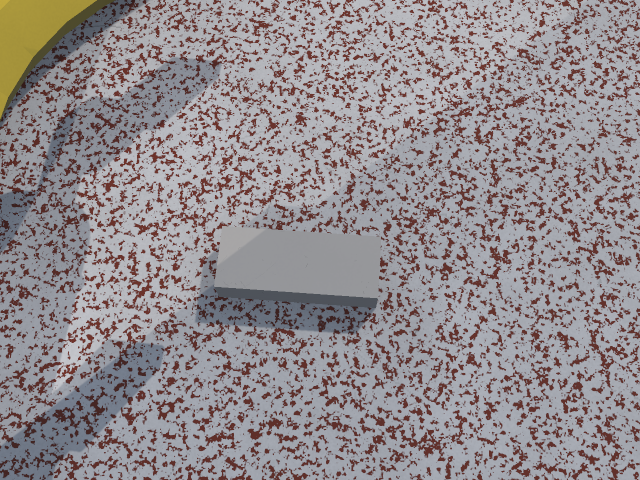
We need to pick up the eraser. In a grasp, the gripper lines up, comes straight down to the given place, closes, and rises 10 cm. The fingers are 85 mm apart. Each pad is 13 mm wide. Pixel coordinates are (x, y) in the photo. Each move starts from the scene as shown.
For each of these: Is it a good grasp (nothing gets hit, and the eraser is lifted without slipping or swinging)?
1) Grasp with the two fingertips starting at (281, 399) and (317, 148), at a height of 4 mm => Yes
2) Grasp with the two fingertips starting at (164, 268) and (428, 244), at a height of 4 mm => Yes
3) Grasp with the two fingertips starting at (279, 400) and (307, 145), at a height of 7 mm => Yes
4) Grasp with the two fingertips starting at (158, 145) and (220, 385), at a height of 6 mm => No
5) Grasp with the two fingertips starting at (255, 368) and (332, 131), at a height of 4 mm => Yes
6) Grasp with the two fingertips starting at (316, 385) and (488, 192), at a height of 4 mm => No
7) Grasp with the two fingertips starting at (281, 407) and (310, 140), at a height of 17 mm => No
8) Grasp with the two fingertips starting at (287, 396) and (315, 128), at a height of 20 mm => No
